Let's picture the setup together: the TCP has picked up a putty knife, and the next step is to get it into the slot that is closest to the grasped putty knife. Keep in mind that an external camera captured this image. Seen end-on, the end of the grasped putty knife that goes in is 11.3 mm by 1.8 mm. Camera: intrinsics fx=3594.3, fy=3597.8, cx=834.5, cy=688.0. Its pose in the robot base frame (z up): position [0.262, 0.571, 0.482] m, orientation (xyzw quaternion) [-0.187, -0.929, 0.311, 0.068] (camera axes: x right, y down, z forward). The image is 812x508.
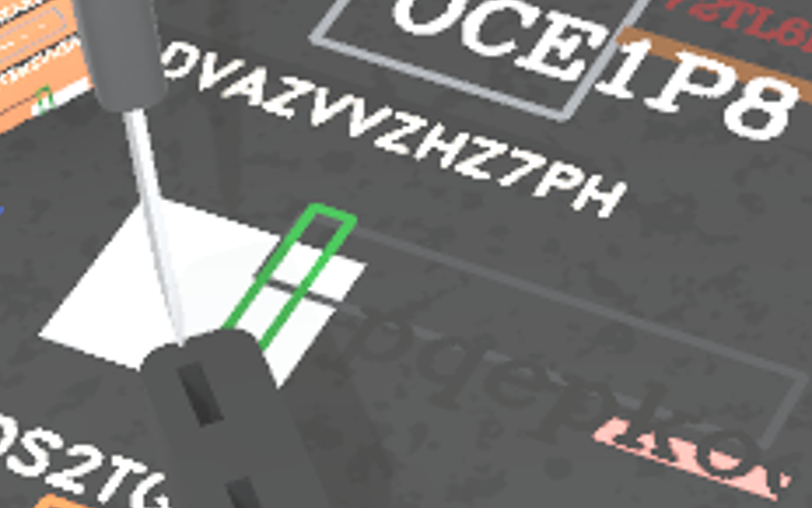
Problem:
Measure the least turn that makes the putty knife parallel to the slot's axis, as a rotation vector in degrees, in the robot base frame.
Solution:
[0, 0, 0]
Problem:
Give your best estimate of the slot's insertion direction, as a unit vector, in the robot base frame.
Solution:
[0.00, 0.00, -1.00]
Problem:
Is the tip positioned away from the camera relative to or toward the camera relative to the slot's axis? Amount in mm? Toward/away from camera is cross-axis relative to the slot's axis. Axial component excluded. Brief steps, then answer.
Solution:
Tip at x=176, y=331, slot at x=199, y=393
Gap along the axis ≈ 18.4 mm
Pushed straight in, it lands at x=192, y=410
Its miss has a component of 15.5 px toward the camera
Scale that way ≈ 4.67 px/mm
Offset = 15.5 / 4.67 = 3.3 mm
Final answer: toward, 3.3 mm
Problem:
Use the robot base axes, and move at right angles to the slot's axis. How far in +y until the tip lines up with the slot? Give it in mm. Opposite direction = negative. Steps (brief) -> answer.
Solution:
Move right ≈ 1.7 mm, along [-0.99, 0.15, 0.00]
Move away from the camera ≈ 3.3 mm, along [-0.15, -0.99, 0.00]
y: 1.7 × 0.15 + 3.3 × -0.99 = -3.0 mm
Final answer: -3.0
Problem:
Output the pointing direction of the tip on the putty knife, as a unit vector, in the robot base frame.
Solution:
[0.00, 0.00, -1.00]
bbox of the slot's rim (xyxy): [175, 361, 224, 426]
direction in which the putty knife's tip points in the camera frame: [-0.01, 0.61, 0.80]
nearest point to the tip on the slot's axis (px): x=184, y=314
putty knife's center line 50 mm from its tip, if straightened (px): x=129, y=93
